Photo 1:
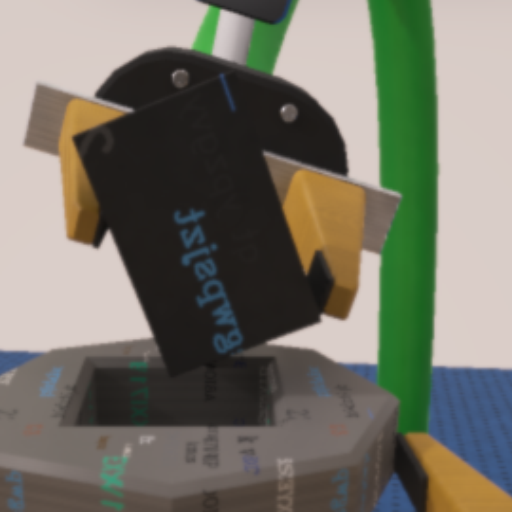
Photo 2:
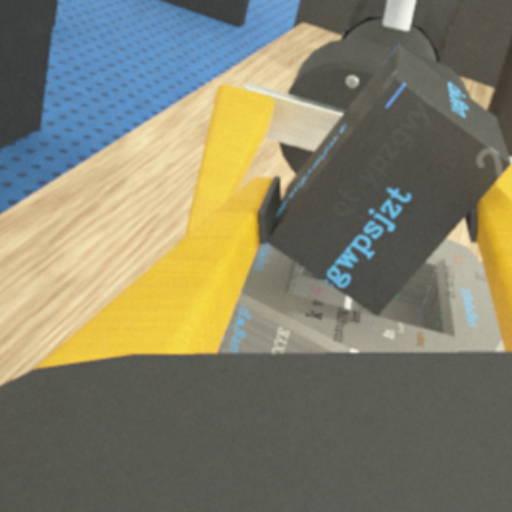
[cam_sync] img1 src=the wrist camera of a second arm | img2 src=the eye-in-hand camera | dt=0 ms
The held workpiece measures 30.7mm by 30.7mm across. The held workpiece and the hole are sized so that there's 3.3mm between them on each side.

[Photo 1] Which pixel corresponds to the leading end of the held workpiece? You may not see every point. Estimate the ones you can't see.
(243, 331)
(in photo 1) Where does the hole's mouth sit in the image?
(177, 387)
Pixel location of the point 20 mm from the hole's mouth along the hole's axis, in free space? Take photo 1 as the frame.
(176, 288)
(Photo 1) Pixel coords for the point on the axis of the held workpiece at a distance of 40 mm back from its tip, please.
(171, 140)
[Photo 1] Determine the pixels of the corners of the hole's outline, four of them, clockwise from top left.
(94, 358), (266, 358), (278, 422), (70, 422)
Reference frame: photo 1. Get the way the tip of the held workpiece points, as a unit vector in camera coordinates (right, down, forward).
[0.36, 0.88, 0.32]
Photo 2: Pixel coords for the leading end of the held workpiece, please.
(328, 248)
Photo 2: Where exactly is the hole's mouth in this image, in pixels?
(372, 273)
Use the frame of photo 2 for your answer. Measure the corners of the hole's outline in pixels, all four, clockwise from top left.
(310, 225), (438, 259), (446, 330), (293, 290)
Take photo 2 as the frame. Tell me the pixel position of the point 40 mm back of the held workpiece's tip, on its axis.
(431, 123)
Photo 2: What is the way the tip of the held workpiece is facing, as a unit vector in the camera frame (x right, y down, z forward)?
[-0.60, 0.74, 0.29]
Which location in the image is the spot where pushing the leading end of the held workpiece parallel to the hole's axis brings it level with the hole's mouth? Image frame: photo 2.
(319, 278)
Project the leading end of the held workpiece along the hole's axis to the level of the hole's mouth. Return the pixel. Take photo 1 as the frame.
(242, 371)
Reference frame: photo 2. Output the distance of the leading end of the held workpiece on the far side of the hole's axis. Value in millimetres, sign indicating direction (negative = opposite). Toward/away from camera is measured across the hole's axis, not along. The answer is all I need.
-11.1
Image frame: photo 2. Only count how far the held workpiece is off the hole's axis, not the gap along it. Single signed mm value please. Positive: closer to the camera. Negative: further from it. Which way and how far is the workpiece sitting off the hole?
11.1
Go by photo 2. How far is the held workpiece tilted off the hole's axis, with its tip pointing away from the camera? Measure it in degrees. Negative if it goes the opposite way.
1
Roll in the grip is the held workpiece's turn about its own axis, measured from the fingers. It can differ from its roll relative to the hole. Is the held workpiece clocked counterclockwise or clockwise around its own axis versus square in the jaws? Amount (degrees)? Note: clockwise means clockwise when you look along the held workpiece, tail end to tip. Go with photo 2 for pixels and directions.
Clockwise, 2 degrees
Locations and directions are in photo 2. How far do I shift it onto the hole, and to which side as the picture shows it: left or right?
12.4 mm to the right
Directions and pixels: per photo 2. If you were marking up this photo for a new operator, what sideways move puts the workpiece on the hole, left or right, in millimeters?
Right, 12.4 mm
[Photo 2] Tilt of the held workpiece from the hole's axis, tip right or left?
Left
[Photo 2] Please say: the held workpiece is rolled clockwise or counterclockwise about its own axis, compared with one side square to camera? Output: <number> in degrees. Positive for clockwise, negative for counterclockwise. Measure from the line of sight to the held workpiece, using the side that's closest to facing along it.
-13
